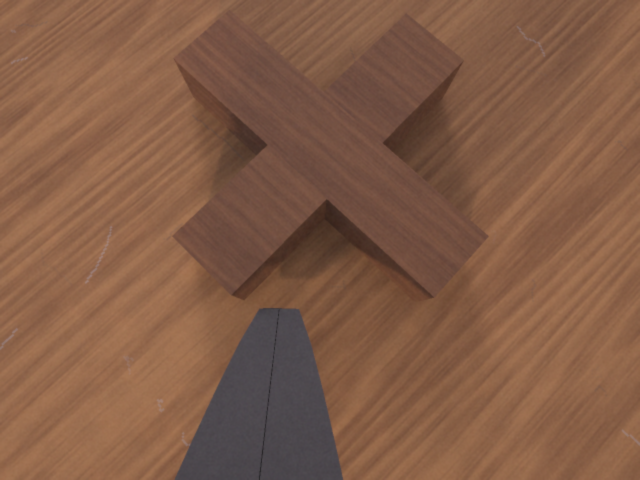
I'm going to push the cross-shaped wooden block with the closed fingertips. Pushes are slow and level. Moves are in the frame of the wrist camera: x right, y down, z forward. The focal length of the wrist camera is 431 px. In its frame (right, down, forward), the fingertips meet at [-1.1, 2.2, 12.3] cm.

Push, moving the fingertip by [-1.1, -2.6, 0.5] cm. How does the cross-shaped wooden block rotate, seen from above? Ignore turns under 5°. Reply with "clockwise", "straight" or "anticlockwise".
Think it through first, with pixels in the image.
The push goes from [280, 317] to [245, 225].
In the image, it goes mostly up.
The center of mass is at [324, 158].
The push's line passes left of the center of mass.
Pushing up, left of the center of mass, turns it clockwise.
Answer: clockwise

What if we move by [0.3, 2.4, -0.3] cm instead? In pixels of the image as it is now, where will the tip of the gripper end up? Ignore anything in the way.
[290, 404]

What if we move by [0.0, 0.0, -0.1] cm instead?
[279, 318]

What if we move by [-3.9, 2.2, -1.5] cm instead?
[120, 417]
